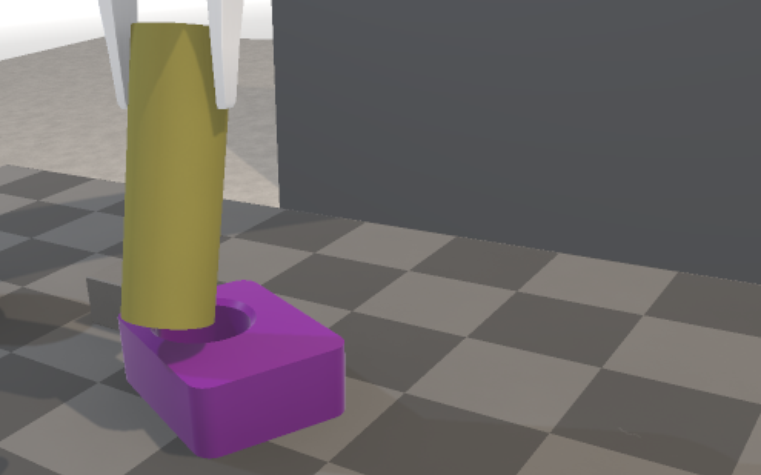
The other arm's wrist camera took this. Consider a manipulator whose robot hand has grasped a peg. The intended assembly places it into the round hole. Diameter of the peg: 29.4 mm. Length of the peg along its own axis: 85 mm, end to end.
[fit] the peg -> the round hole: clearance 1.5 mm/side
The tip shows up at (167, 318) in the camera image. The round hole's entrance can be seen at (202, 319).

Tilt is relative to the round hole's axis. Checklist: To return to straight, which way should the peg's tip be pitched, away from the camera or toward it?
The tip should be pitched 12° away from the camera.

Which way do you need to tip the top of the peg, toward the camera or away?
toward

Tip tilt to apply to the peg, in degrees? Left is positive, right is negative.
-9°

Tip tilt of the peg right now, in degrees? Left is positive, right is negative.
+9°

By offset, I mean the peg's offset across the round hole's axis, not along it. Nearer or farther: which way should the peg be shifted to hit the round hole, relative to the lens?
Farther

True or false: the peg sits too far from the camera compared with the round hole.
False

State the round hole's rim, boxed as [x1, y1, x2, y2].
[154, 299, 250, 340]

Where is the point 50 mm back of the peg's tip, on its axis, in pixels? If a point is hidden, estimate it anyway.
(176, 153)

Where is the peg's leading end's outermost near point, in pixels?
(169, 329)

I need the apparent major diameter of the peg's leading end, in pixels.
94 px

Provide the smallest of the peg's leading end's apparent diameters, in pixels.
20 px

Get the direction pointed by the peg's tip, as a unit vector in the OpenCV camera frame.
[-0.06, 0.95, 0.30]

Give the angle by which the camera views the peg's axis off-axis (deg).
77°

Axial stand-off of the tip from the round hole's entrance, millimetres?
10.1 mm

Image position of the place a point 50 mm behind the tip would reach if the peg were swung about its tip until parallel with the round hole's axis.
(150, 159)

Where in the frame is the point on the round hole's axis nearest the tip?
(200, 291)

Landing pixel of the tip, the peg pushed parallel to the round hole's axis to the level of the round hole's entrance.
(170, 347)
